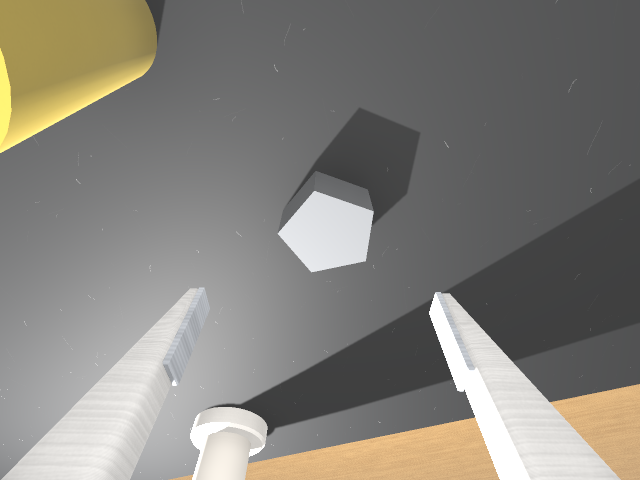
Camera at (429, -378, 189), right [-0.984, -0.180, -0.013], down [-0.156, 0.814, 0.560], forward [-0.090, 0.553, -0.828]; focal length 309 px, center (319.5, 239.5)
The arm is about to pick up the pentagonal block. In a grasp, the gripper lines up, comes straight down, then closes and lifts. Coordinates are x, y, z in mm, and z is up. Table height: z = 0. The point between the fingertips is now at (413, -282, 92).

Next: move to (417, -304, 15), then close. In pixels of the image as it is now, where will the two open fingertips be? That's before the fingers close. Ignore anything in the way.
(240, 180) and (402, 183)

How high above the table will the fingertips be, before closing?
15 mm

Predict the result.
It slips out as the fingers close.

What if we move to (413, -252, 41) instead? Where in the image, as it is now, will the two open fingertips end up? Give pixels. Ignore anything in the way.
(234, 274) and (390, 277)

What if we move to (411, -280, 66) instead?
(228, 264) and (419, 268)
